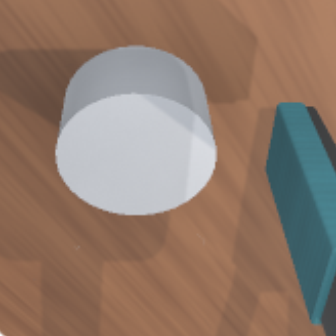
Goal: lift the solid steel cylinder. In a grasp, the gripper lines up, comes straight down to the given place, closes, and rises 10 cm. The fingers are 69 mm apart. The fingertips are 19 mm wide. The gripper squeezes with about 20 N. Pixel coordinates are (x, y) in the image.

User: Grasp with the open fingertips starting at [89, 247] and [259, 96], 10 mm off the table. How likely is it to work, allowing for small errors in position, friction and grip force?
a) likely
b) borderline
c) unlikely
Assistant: b
